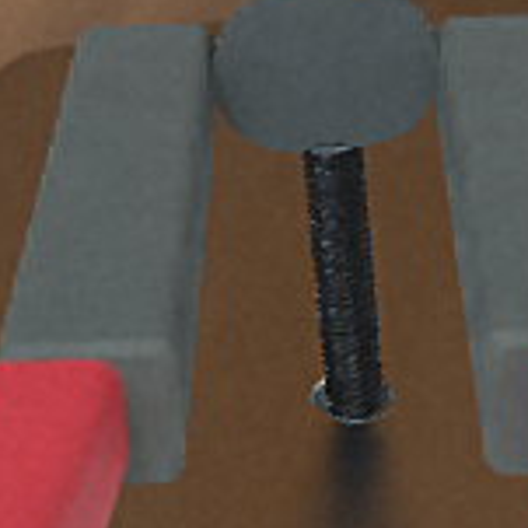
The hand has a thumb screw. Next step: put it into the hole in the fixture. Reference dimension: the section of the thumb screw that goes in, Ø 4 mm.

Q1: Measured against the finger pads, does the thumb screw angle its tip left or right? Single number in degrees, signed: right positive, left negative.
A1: 4

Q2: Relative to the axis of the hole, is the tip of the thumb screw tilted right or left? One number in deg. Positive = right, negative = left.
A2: 4

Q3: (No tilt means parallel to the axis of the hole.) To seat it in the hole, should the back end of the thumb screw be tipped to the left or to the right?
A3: right

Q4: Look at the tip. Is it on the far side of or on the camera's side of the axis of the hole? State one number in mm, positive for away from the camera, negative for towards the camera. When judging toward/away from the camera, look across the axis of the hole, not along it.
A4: -3.4

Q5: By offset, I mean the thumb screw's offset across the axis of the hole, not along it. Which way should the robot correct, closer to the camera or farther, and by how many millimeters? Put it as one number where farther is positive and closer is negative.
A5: +3.4 mm

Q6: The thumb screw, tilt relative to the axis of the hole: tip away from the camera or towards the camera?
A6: Towards

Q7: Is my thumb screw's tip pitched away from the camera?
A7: No.
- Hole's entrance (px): x=351, y=394
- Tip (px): x=356, y=409
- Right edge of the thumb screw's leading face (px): x=386, y=407
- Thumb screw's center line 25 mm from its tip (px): x=323, y=49
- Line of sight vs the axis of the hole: 59°
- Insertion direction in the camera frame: [0.02, 0.97, 0.24]
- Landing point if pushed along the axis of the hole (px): x=356, y=422
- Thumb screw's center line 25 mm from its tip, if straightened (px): x=349, y=52
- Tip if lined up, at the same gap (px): x=351, y=382
